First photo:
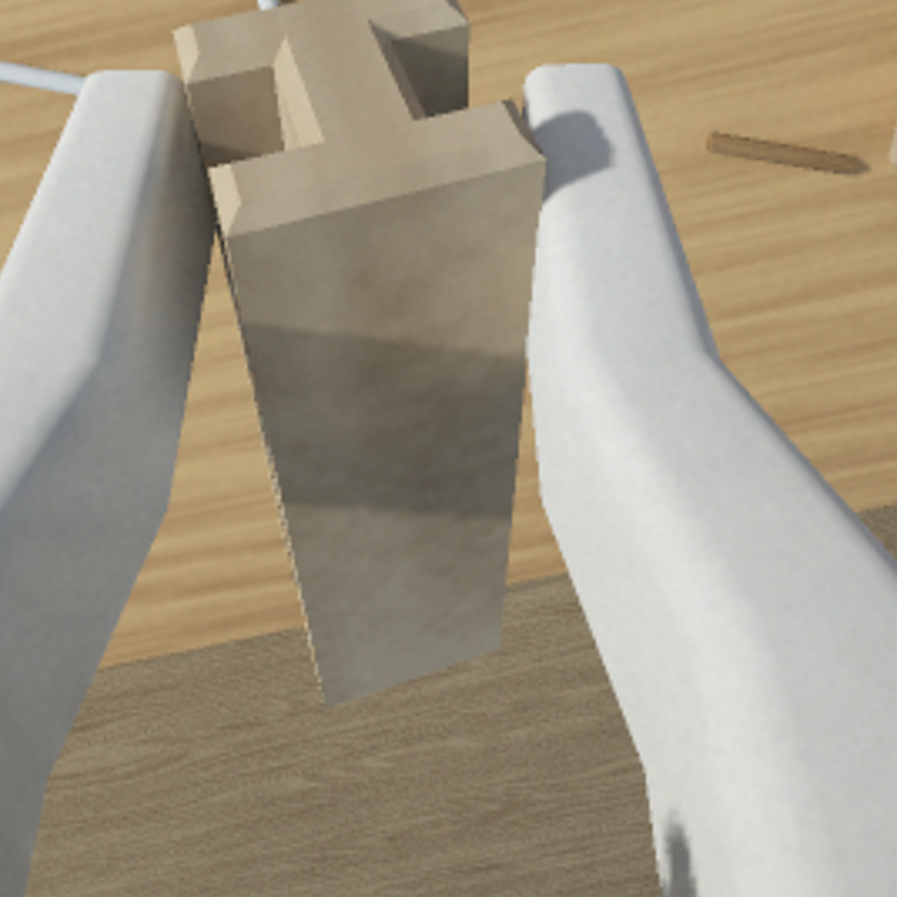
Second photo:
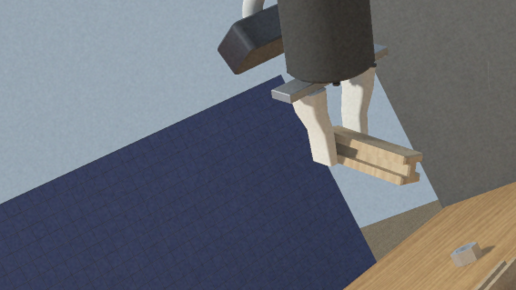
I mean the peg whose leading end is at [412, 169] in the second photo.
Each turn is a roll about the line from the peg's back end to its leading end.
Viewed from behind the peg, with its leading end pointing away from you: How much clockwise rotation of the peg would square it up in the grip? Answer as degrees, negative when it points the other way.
+17.3
